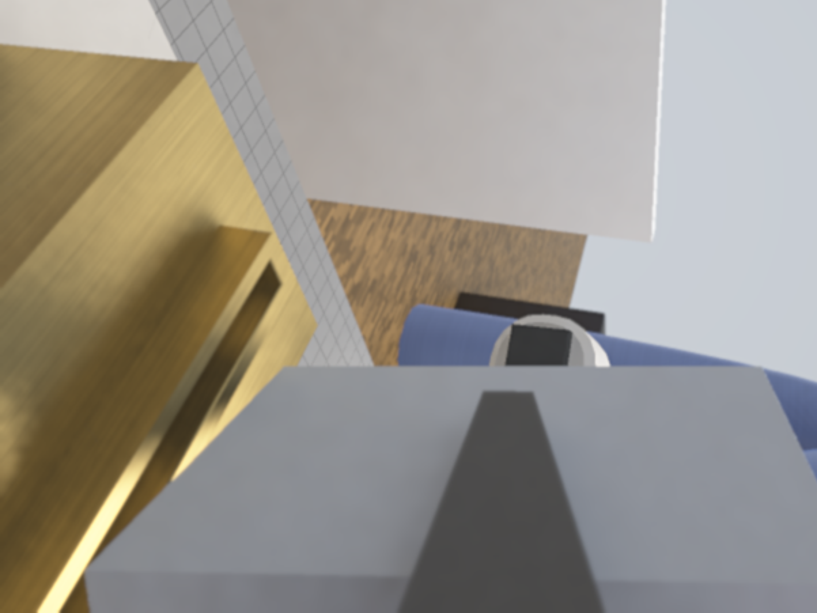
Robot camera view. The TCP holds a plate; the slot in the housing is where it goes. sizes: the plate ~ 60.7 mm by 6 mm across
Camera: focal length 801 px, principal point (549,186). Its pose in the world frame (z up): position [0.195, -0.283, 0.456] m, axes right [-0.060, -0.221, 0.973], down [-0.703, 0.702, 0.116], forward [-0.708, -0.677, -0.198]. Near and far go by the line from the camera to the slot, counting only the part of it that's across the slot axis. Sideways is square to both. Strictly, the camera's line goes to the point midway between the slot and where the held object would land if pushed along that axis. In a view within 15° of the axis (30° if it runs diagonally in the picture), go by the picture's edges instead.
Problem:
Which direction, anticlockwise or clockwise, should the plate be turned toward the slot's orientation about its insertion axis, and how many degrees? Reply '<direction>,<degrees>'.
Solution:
anticlockwise,35
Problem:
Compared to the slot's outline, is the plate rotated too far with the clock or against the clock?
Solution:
with
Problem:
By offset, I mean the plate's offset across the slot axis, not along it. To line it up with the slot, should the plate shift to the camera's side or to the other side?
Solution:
the other side
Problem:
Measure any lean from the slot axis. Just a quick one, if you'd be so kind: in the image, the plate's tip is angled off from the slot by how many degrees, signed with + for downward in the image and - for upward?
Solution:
+10°
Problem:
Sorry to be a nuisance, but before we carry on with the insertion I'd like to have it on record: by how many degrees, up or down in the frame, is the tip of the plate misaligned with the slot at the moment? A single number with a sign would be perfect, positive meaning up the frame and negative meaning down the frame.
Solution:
-10°
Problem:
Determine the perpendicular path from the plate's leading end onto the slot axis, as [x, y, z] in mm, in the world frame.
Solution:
[0.3, -6.0, 0.0]
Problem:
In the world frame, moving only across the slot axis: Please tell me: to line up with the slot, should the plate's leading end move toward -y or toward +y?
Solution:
-y
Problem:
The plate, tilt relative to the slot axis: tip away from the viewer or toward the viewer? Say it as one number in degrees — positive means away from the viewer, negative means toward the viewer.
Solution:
-4
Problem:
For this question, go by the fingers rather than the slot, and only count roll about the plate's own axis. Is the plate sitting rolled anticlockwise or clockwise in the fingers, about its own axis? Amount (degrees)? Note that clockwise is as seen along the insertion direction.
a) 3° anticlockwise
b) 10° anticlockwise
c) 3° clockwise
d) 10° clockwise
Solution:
d
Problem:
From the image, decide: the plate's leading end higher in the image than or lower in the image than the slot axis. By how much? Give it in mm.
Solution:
lower, 6 mm
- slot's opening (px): (190,419)
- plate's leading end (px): (208,461)
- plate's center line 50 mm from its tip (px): (526,464)
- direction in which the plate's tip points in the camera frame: [-1.00, 0.02, 0.07]
